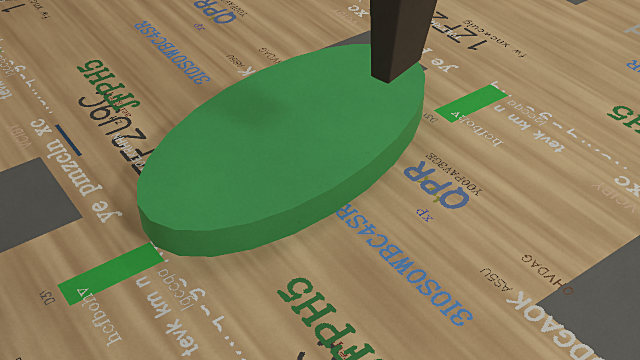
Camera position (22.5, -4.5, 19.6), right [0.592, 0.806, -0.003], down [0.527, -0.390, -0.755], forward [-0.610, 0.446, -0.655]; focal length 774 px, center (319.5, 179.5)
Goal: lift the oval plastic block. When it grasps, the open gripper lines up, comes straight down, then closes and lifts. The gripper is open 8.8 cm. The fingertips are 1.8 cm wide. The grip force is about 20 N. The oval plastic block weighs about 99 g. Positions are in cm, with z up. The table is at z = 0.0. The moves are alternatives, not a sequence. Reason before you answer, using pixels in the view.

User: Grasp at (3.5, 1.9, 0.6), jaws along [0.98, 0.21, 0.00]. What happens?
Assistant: Open fingertips: (72, 179) and (233, 299)
Their height above the table: 0.6 cm
Way in: clear.
The fingers overlap it by 0.7 cm from their tips.
They meet a corner or a slope.
That's too steep for friction to hold.
Answer: It slips out as the fingers close.

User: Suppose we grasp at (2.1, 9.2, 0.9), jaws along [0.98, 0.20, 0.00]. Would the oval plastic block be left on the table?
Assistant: Open fingertips: (219, 89) and (380, 179)
Their height above the table: 0.9 cm
Way in: clear.
The fingers overlap it by 0.3 cm from their tips.
Width at the pads: 7.5 cm
Once gripped, the pads press on it head-on.
Weight: about 99 g
Center of mass: (293, 136), 0.1 cm horizontally from the middle of where it's gripped
The pads can hold that.
Answer: No

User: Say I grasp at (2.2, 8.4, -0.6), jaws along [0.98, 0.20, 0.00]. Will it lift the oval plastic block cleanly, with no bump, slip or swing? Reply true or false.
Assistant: Open fingertips: (208, 125) and (365, 218)
Their height above the table: -0.6 cm
Way in: a finger hits the table at (379, 199).
Answer: false
